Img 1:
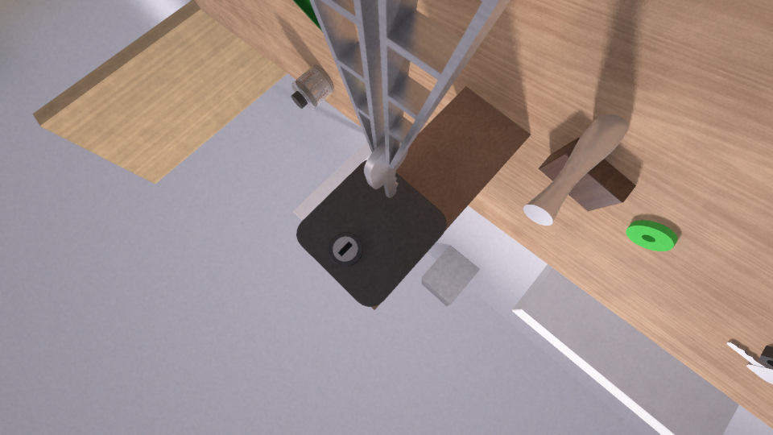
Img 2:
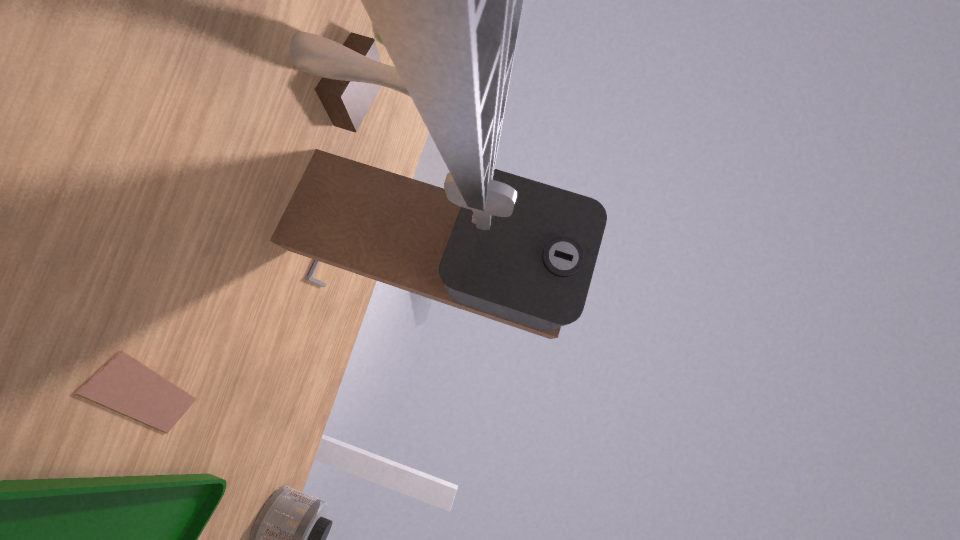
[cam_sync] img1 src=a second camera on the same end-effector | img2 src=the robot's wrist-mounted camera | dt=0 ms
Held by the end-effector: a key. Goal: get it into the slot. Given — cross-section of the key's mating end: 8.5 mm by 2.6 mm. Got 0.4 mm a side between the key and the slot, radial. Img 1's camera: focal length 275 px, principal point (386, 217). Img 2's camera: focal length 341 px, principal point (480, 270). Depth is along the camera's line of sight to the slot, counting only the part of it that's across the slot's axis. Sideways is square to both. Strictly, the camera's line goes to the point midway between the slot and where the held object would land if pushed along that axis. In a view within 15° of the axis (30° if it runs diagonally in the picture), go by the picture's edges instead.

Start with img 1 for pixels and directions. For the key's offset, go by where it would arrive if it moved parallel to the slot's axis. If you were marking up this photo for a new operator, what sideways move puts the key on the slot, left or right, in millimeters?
Left, 27.7 mm

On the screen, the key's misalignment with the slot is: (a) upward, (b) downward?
(a) upward

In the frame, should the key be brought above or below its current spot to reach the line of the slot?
Below

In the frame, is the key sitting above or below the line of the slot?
Above

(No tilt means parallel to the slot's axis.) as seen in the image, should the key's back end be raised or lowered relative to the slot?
it should be lowered.

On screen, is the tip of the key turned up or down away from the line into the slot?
down

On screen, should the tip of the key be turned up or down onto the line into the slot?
up

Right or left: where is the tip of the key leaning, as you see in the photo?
right

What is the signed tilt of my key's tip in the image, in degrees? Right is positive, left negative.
5°
